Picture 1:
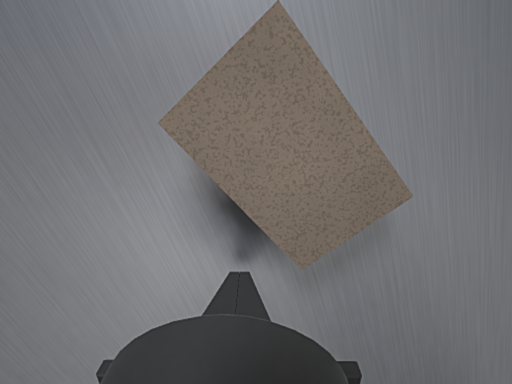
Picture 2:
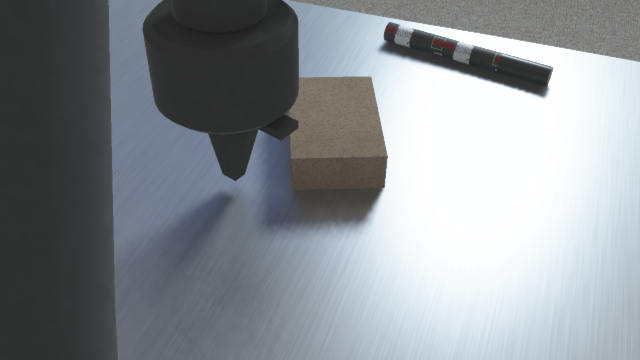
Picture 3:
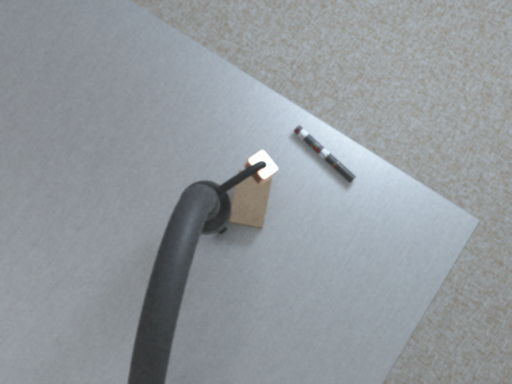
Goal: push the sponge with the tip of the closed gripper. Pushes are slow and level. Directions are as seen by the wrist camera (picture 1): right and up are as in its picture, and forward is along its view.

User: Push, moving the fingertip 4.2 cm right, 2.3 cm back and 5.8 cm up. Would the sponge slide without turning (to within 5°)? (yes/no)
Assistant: no
